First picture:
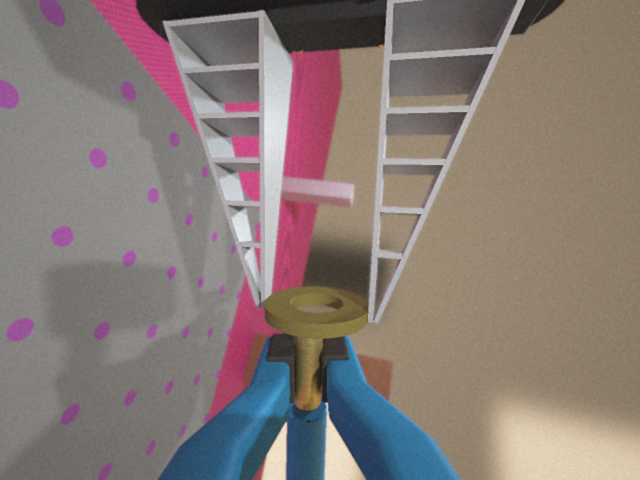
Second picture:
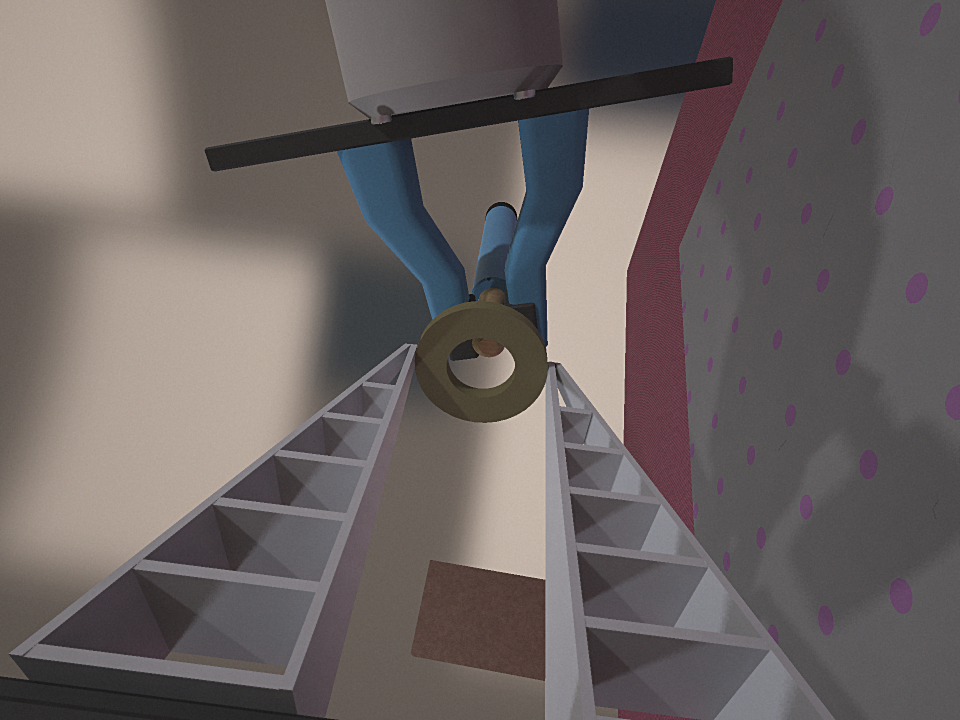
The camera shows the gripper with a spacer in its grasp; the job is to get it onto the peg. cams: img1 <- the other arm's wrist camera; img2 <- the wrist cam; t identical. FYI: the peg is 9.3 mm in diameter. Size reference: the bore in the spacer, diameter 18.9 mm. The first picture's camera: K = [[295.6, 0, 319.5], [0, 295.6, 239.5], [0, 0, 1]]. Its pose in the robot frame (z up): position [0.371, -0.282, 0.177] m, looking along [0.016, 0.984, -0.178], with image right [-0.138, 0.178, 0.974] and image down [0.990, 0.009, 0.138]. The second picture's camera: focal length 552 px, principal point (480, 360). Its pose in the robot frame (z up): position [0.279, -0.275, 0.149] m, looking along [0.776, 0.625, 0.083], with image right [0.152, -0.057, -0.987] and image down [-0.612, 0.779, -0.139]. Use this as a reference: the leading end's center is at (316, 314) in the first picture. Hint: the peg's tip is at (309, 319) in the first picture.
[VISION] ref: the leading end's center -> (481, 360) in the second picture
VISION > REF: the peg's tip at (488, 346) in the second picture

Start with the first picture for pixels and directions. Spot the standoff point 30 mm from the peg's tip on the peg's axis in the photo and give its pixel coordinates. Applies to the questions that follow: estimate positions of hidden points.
(312, 232)

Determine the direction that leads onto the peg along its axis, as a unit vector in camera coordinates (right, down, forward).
[-0.03, 0.99, 0.14]

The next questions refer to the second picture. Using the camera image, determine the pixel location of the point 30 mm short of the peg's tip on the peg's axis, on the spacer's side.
(481, 409)

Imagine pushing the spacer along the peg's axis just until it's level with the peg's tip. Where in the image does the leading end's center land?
(482, 359)

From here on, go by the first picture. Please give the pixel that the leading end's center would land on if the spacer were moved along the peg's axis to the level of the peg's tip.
(316, 315)

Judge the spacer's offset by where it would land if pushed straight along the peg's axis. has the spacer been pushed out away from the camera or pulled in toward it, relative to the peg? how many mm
pushed out away from the camera, 4.1 mm

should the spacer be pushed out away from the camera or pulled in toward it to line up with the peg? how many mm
pulled in toward the camera, 4.1 mm

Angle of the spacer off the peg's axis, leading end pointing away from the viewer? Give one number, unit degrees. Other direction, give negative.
0

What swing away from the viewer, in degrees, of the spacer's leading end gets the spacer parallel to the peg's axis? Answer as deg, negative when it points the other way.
0

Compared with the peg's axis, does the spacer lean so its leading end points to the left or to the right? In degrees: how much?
0°

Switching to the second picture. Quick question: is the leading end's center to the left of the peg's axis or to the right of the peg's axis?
left

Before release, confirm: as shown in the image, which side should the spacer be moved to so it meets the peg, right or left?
Right
